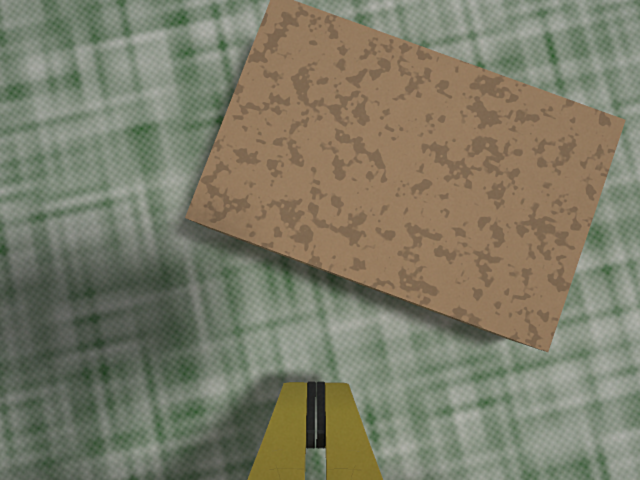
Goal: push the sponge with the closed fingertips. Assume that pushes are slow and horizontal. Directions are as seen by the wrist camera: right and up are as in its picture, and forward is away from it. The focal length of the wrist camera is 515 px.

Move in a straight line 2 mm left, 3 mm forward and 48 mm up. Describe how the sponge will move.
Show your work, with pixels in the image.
The push goes from (316, 389) to (310, 206).
In the image, it goes mostly up.
The center of mass is at (398, 178). Projected to the push's height, it's at (401, 174).
The push's line passes left of the center of mass.
Pushing up, left of the center of mass, turns it clockwise.
Answer: It slides, and turns clockwise by about 15° (seen from above).
